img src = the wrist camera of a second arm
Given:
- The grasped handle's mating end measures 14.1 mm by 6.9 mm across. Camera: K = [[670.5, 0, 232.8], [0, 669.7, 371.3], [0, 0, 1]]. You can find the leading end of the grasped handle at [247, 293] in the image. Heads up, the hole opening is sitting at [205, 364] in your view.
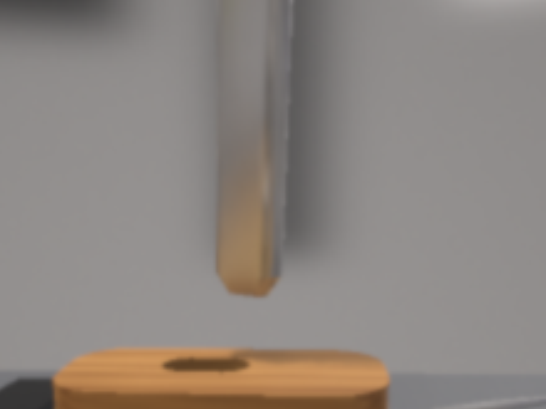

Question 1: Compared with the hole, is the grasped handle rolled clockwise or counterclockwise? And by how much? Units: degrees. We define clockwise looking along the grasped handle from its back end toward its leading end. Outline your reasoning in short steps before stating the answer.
Across its leading end, its midline runs from [230, 291] to [266, 296]
Matched to the hole, that would run from [226, 293] to [269, 294]
So it's rolled about 29° clockwise
Final answer: 29° clockwise
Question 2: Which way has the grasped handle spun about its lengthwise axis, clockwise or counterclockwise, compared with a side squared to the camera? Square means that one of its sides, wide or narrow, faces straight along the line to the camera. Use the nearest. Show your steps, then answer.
Across its leading end, its midline runs from [230, 291] to [266, 296]
Square to the camera, that would run from [226, 293] to [269, 294]
So it's rolled about 34° clockwise
Final answer: clockwise
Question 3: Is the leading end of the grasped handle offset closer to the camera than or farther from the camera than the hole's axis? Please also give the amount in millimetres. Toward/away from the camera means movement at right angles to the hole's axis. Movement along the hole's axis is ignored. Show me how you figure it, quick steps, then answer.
Leading end at [247, 293], hole at [205, 364]
Gap along the axis ≈ 13.0 mm
Pushed straight in, it lands at [248, 357]
Its miss has a component of 6.1 px farther from the camera
Scale that way ≈ 1.37 px/mm
Offset = 6.1 / 1.37 = 4.5 mm
Final answer: 4.5 mm farther
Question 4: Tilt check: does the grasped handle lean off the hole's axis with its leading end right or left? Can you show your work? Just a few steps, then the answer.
Leading end at [247, 293]
30 mm back along its center line: [251, 131]
If it were straight, that would be at [245, 132]
The difference has a component of 5.8 px right
At about 5.45 px/mm, that's 5.8 / 5.45 = 1.1 mm
Its back end leans asin(1.1 / 30) = 2° that way, so its leading end points left
Final answer: left
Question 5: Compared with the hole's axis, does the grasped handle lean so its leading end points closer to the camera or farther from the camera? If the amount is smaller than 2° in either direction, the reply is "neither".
neither
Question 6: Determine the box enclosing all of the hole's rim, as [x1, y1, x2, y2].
[161, 357, 249, 372]
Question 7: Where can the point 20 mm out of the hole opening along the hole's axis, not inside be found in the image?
[202, 262]
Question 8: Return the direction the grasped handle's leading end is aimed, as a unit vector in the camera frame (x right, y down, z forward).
[-0.02, 0.96, 0.29]
